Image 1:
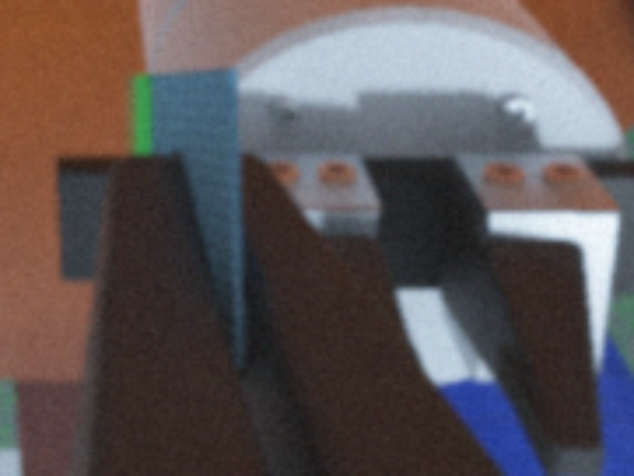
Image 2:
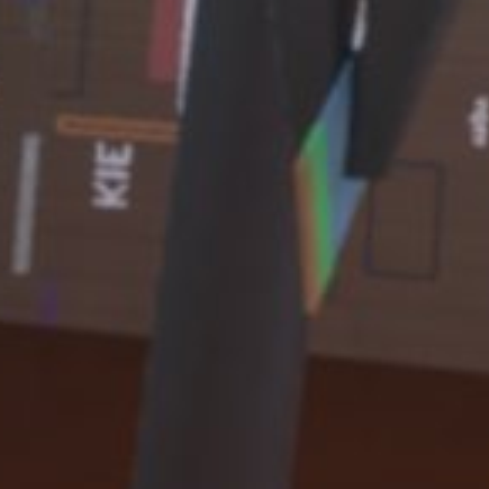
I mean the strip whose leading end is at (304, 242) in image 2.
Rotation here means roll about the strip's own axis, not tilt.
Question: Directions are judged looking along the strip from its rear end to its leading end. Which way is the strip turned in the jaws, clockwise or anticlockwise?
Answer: clockwise
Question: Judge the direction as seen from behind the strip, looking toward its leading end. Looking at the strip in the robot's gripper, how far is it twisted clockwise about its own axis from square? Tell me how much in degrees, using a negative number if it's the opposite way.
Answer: 2
